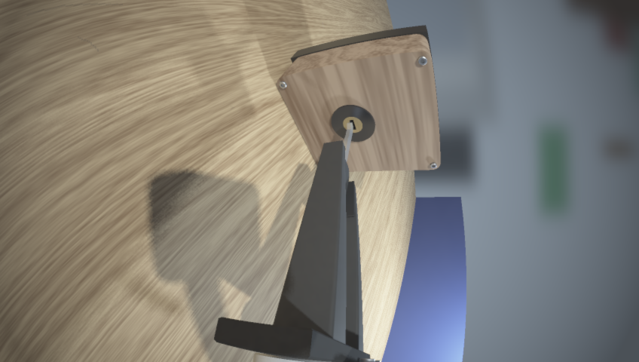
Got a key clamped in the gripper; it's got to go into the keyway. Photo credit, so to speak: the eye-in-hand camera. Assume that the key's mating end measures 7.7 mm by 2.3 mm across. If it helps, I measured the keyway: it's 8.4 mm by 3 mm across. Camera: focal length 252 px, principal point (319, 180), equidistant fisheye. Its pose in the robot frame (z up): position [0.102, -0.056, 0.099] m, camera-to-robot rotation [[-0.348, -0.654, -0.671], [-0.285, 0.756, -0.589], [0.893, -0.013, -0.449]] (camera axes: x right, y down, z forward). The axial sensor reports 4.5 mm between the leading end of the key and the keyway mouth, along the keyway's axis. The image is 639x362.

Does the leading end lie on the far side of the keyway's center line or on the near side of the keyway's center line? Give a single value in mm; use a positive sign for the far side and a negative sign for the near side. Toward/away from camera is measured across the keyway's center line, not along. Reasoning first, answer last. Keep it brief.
Leading end at (350, 123), keyway at (352, 124)
Gap along the axis ≈ 4.5 mm
Pushed straight in, it lands at (352, 119)
Its miss has a component of 4.6 px to the near side
Scale that way ≈ 1.13 px/mm
Offset = 4.6 / 1.13 = 4.1 mm
Answer: -4.1
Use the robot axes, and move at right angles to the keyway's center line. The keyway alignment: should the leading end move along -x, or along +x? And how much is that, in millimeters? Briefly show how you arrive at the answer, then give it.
Move right ≈ 1.6 mm, along [-0.50, 0.00, 0.86]
Move to the far side ≈ 4.1 mm, along [-0.86, 0.00, -0.50]
x: 1.6 × -0.5 + 4.1 × -0.86 = -4.3 mm
Answer: -x, 4.3 mm
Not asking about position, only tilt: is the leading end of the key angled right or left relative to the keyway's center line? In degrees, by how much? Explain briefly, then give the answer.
Leading end at (350, 123)
20 mm back along its center line: (345, 147)
If it were straight, that would be at (344, 143)
The difference has a component of 2.7 px right
At about 1.64 px/mm, that's 2.7 / 1.64 = 1.6 mm
Its rear end leans asin(1.6 / 20) = 5° that way, so its leading end points left
Answer: left, 5 deg
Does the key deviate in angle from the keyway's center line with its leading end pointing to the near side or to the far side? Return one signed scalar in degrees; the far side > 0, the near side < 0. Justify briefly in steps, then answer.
If it were straight, the key would be seen about 39° from end-on
It's seen about 48° from end-on
Its rear end leans 48 - 39 = 9° to the far side, so its leading end points to the near side
Answer: -9
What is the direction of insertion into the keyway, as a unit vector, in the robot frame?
[0.00, -1.00, 0.00]
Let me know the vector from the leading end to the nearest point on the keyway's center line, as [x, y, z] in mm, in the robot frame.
[-4.3, 0.0, -0.7]
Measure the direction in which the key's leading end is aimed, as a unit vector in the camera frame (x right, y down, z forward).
[0.22, -0.86, 0.46]
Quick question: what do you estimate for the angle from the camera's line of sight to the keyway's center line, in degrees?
39 deg
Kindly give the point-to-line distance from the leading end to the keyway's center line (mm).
4.4 mm
